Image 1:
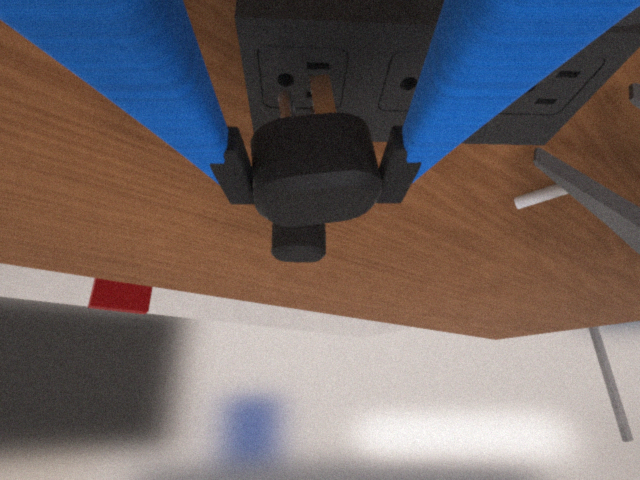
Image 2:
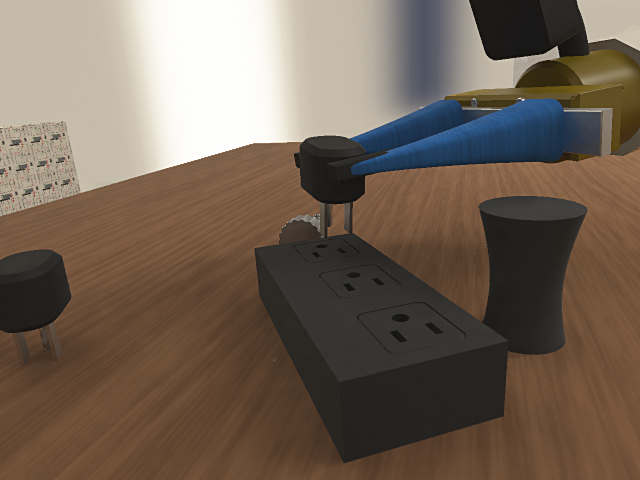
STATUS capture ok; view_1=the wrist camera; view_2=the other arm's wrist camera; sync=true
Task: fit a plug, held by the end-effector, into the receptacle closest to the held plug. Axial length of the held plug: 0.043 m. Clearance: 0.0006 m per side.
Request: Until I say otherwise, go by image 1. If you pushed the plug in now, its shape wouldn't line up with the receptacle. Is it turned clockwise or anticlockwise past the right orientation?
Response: It's turned anticlockwise past it.
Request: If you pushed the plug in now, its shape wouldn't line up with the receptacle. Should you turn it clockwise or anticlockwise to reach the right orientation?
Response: Turn it clockwise.
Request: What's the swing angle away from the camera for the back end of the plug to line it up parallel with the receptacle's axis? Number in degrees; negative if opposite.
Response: 1
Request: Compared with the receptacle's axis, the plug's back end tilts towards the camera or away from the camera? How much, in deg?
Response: Towards, 1°
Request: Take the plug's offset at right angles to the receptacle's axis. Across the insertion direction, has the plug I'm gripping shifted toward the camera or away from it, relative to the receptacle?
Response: It has shifted toward the camera.
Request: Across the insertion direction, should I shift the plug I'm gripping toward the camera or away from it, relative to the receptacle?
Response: I should shift it away from the camera.
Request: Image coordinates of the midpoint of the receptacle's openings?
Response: (302, 80)
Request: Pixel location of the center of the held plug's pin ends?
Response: (303, 93)
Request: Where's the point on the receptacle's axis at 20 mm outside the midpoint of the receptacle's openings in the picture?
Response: (302, 126)
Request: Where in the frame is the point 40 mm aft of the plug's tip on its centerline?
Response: (318, 198)
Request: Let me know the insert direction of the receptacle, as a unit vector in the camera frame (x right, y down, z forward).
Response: [-0.02, -0.92, 0.40]
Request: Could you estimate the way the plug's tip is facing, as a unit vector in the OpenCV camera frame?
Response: [-0.13, -0.91, 0.40]
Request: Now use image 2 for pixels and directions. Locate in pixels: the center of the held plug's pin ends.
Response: (332, 229)
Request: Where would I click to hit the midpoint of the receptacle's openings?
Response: (325, 249)
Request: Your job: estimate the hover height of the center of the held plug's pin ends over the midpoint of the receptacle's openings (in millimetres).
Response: 10 mm
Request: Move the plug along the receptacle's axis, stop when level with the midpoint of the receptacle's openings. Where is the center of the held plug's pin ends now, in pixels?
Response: (333, 248)
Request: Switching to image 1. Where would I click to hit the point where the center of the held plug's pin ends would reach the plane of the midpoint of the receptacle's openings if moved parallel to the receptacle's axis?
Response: (303, 71)
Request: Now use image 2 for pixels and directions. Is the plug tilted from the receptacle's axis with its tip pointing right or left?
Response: Left
